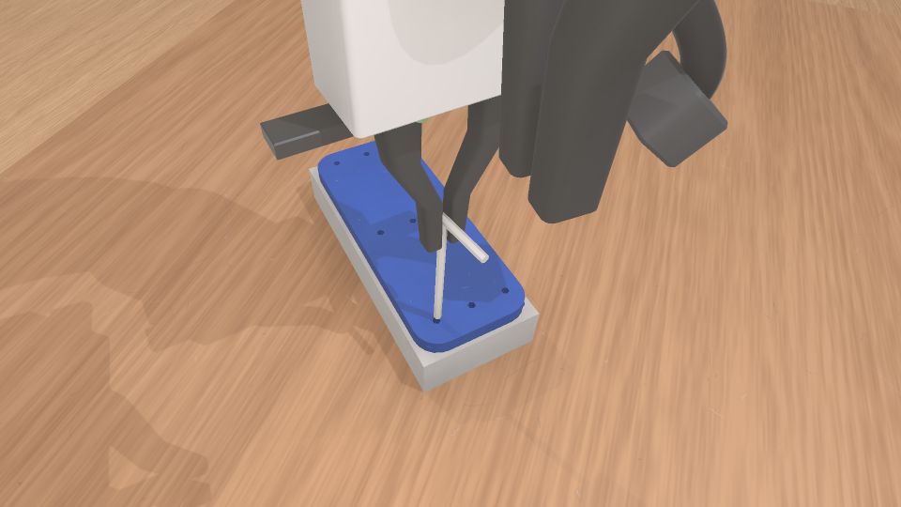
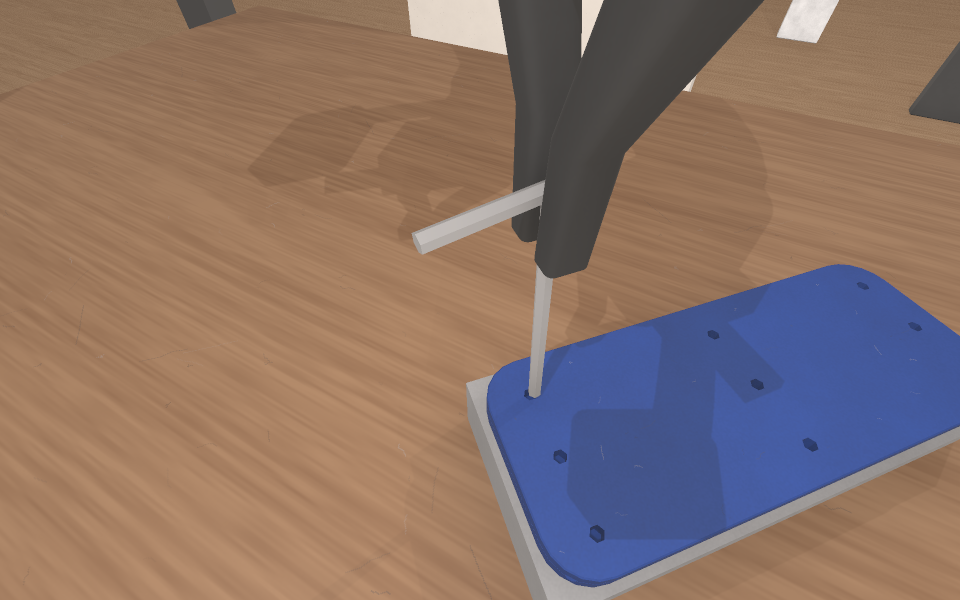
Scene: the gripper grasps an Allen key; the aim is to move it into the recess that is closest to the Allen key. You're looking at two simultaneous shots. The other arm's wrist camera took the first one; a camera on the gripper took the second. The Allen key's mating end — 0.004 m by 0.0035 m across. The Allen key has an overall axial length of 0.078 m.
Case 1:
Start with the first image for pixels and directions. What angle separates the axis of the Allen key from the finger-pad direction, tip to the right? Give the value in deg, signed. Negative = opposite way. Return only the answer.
1
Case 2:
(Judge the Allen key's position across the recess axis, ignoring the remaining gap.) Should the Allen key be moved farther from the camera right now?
No
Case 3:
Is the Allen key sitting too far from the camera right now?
Yes
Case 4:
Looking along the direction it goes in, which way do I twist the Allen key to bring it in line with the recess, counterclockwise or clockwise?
Twist it 10° clockwise.
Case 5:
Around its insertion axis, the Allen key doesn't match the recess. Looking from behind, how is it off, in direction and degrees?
Counter-clockwise by 10°
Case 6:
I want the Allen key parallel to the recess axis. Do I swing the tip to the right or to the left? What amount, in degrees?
Right, 1 degree
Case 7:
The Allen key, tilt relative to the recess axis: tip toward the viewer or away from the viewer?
Away
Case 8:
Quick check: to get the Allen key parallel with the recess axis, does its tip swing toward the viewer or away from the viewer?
Toward
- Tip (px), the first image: (437, 316)
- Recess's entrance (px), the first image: (436, 320)
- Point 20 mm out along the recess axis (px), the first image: (436, 297)
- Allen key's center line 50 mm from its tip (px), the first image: (441, 256)
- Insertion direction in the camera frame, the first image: [-0.03, 0.66, 0.75]
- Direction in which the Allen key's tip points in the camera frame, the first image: [-0.06, 0.62, 0.78]
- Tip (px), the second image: (534, 392)
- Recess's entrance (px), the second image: (530, 394)
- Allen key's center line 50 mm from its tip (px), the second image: (543, 285)
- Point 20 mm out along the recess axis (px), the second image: (536, 359)
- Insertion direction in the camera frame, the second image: [0.00, 0.66, 0.75]
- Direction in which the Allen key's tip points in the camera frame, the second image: [0.05, 0.65, 0.76]
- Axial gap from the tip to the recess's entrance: 2.2 mm
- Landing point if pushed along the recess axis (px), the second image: (533, 396)
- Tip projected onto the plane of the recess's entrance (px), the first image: (437, 318)
